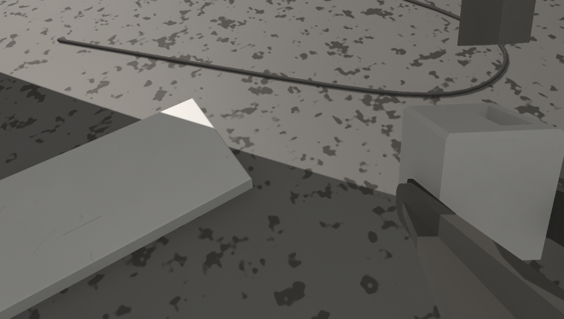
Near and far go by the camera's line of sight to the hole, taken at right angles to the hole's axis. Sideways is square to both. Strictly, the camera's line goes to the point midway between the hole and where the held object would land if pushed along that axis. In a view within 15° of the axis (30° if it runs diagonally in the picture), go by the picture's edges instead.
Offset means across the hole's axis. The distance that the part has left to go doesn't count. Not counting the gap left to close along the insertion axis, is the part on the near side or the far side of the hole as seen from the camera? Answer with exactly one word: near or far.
far
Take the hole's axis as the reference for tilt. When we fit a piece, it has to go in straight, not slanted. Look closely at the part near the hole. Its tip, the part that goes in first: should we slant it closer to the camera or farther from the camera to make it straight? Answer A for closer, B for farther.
B
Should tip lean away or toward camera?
away
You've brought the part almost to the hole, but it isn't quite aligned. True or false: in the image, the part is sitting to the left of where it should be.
True
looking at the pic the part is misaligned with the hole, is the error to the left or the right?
to the left
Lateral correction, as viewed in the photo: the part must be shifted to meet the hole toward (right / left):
Right
